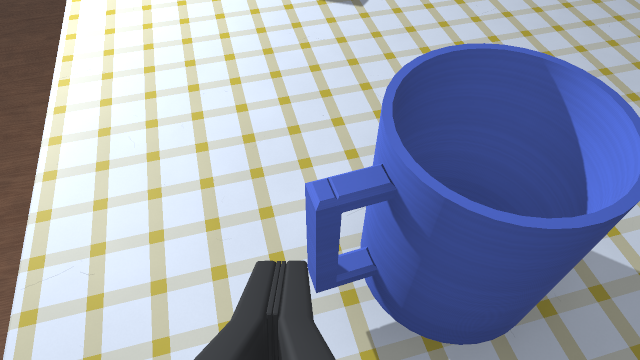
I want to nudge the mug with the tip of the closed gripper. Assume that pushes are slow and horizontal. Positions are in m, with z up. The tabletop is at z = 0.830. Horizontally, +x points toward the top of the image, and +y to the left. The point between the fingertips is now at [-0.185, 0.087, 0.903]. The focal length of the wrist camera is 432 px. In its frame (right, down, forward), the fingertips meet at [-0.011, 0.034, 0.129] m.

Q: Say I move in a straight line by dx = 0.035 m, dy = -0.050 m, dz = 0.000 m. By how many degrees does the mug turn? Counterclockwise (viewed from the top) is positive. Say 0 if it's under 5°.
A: 0
